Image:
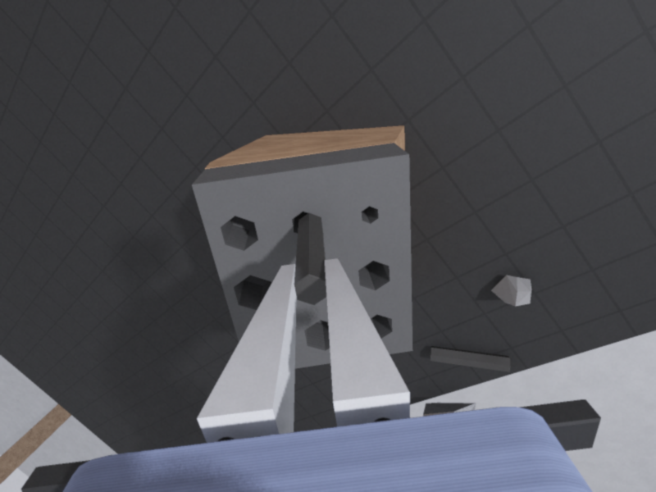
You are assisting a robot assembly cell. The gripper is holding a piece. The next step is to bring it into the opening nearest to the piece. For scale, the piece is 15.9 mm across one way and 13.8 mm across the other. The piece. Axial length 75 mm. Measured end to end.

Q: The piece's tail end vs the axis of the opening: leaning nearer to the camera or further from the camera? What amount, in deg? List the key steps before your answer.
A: If it were straight, the piece would be seen about 23° from end-on
It's seen about 22° from end-on
Its tail end leans 23 - 22 = 1° nearer to the camera, so its tip points further from the camera
Answer: nearer, 1 deg
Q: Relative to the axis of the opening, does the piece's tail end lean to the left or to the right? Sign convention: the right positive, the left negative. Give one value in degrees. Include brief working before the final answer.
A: Tip at (310, 224)
50 mm back along its center line: (311, 262)
If it were straight, that would be at (315, 264)
The difference has a component of 3.8 px to the left
At about 2.04 px/mm, that's 3.8 / 2.04 = 1.9 mm
Its tail end leans asin(1.9 / 50) = 2° that way, so its tip points to the right
Answer: -2
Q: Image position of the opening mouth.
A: (305, 224)
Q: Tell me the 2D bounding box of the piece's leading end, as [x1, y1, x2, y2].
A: [299, 213, 322, 235]
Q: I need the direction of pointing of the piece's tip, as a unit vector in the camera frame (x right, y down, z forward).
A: [-0.05, -0.43, 0.90]
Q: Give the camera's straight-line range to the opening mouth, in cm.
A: 22.4 cm
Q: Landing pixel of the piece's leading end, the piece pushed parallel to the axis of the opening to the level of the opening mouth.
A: (310, 223)
